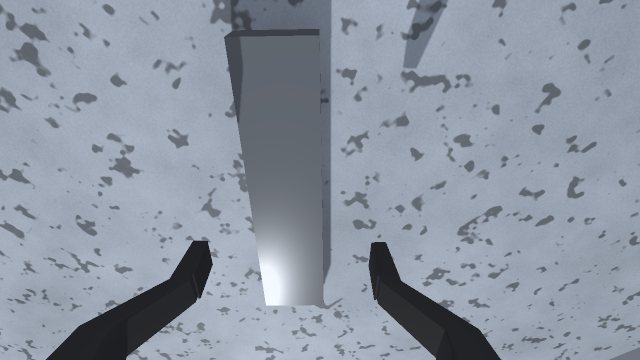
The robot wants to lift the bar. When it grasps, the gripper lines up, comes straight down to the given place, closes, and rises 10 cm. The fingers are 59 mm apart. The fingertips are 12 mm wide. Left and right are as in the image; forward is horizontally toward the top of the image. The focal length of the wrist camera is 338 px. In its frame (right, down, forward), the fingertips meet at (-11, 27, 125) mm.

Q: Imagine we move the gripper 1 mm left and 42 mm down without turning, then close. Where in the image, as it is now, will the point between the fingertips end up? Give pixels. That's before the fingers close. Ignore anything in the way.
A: (294, 189)

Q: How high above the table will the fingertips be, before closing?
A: 5 mm

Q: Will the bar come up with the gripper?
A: Yes.

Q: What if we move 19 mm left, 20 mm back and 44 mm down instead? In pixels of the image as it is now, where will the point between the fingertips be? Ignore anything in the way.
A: (261, 220)

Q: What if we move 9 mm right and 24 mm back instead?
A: (314, 296)

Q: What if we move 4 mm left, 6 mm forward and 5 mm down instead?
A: (280, 231)

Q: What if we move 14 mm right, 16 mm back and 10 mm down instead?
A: (327, 264)
